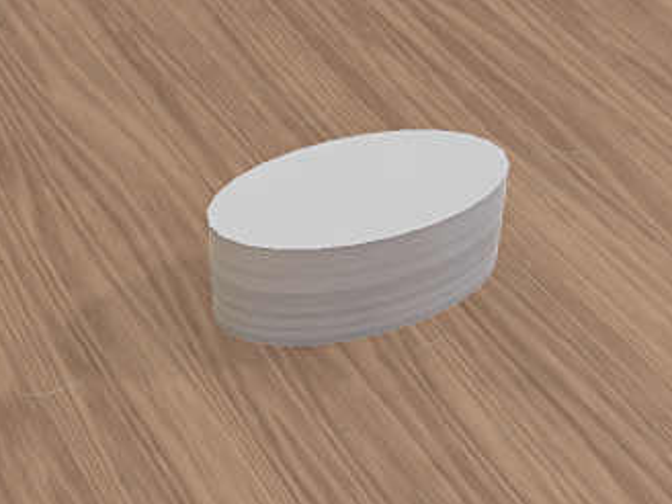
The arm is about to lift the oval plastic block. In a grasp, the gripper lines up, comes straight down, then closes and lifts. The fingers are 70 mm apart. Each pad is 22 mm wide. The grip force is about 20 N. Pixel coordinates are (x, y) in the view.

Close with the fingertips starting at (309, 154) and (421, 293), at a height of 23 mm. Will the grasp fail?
No.
